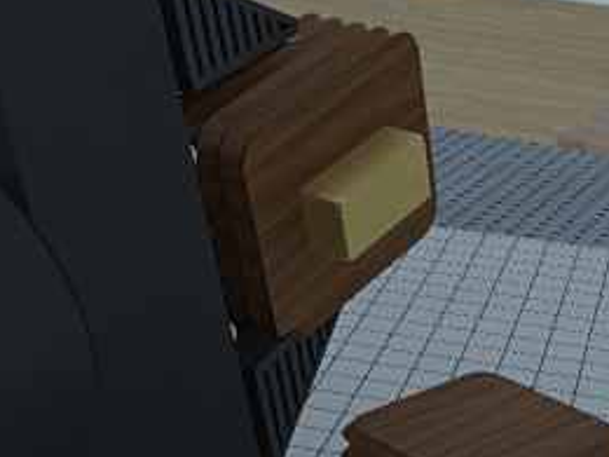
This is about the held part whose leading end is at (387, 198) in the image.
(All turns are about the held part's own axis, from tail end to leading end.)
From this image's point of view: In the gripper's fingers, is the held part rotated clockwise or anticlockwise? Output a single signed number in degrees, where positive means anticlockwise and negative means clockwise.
10
